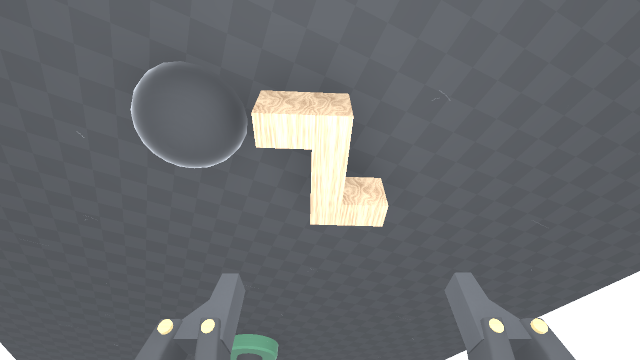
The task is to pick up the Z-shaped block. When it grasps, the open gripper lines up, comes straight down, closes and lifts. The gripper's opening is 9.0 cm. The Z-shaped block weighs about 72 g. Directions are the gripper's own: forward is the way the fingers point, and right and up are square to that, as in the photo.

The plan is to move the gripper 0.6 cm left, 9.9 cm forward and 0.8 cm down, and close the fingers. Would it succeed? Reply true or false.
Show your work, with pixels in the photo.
Open fingertips: [266, 162] and [388, 161]
Their height above the table: 1.1 cm
Way in: clear.
The fingers overlap it by 2.2 cm from their tips.
Width at the pads: 2.3 cm
Once gripped, the pads press on it head-on.
Weight: about 72 g
Center of mass: [327, 165], 0.1 cm horizontally from the middle of where it's gripped
The pads can hold that.
Answer: true
